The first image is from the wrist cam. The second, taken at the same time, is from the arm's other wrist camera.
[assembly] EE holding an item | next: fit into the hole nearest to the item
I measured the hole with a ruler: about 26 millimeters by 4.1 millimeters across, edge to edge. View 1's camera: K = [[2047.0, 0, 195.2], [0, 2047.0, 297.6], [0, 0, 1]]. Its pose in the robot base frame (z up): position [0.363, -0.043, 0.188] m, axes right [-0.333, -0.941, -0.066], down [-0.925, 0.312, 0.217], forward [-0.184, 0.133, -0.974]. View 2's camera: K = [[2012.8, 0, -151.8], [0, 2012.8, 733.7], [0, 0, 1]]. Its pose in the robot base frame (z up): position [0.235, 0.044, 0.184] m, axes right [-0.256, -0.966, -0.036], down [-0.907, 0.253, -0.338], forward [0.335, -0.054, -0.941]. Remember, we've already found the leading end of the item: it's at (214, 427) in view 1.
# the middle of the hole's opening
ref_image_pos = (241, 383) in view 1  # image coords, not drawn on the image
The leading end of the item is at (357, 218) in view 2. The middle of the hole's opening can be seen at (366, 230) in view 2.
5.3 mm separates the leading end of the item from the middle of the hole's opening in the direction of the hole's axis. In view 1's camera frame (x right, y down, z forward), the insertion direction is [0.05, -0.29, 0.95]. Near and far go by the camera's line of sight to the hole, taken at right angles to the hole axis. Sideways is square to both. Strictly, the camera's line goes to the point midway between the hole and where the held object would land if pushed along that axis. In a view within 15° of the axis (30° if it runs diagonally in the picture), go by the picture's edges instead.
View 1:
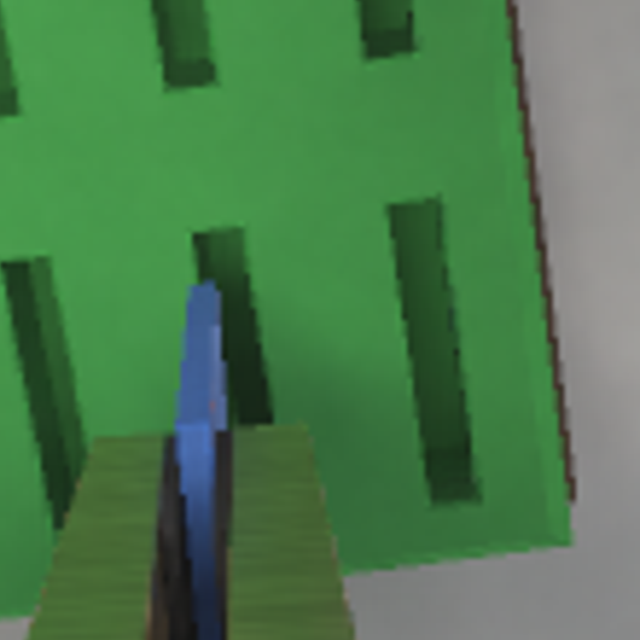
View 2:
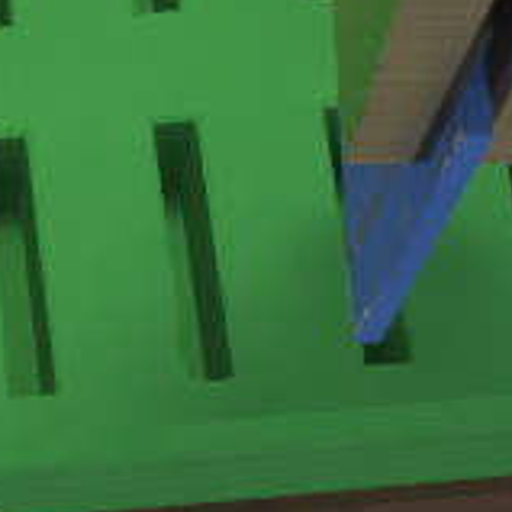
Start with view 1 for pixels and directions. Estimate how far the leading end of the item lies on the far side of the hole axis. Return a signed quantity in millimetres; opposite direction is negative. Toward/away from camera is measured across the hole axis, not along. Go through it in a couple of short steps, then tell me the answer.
View 1: leading end at (214, 427), hole at (241, 383)
View 2: leading end at (357, 218), hole at (366, 230)
Let g be the gap along the axis, d the offset away from view 1's camera, and s the offset to the right in view 1
s ≈ -1.8 mm
In view 1 it looks 3.7 mm out along the axis: 0.33 g + 0.94 d + 0.01 s = 3.7
In view 2 it looks 0.7 mm out along the axis: 0.52 g - 0.83 d + 0.21 s = 0.7
Solving: g = 5.4 mm, d = 2.1 mm
Answer: 2.1
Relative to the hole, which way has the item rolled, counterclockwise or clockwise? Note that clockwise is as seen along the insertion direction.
clockwise
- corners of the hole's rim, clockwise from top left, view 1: (190, 235), (240, 227), (290, 525), (242, 531)
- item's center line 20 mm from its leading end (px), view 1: (210, 526)
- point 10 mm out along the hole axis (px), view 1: (237, 426)
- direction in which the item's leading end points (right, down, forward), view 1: [0.02, -0.28, 0.96]
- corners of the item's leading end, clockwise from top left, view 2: (336, 97), (360, 97), (379, 343), (354, 343)
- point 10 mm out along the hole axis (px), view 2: (392, 171)
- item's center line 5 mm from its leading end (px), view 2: (371, 187)
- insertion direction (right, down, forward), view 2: [0.03, 0.26, 0.96]
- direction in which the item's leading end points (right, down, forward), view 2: [0.00, 0.27, 0.96]
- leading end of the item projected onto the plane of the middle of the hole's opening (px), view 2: (344, 248)
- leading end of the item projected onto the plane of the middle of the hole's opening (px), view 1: (217, 404)
